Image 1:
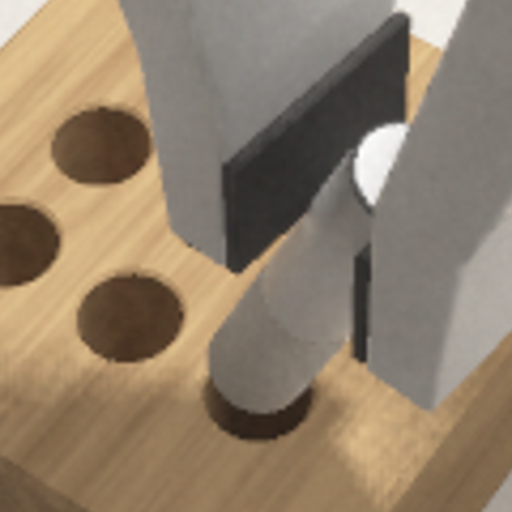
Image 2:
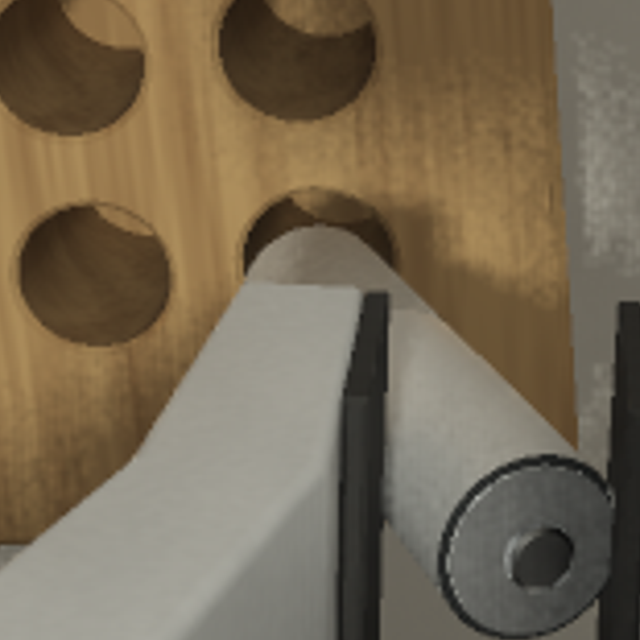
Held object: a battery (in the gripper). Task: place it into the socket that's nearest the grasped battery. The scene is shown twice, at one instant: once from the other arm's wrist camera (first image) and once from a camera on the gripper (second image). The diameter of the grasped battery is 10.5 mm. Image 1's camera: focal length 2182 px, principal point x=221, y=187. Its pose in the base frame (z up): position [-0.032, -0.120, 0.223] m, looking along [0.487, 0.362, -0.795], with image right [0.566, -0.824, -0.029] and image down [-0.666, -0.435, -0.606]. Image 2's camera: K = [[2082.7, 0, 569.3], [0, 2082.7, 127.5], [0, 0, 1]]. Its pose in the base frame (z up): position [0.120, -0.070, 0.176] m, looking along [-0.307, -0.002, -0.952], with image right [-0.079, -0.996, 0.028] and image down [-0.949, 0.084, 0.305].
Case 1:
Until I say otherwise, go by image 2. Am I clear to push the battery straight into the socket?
Not yet. Swing the battery's rear end 19° left and 8° to the far side, pivoting on its tip. Then push it straight in.
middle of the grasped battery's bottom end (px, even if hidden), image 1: x=255, y=364
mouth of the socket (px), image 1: x=257, y=391
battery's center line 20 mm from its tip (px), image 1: x=318, y=287
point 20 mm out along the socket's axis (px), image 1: x=254, y=279
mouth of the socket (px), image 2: x=318, y=265
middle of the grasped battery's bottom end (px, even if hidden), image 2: x=312, y=294
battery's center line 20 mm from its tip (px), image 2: x=396, y=392
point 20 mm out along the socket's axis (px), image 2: x=291, y=379
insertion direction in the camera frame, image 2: [-0.03, -0.31, 0.95]
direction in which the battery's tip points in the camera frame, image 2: [-0.38, -0.23, 0.90]
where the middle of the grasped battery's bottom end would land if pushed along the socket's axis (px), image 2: x=318, y=267
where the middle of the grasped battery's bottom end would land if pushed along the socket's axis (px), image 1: x=256, y=392
